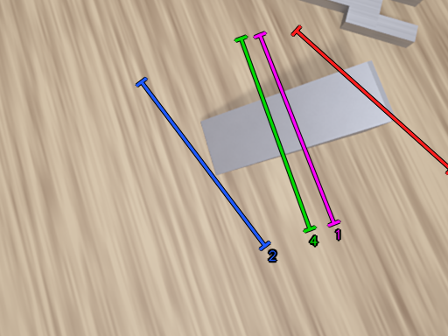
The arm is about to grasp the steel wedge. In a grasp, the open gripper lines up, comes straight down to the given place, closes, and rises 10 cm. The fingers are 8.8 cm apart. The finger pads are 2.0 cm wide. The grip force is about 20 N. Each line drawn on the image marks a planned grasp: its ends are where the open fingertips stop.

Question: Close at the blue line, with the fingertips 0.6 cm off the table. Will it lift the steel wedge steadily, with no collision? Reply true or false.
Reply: false
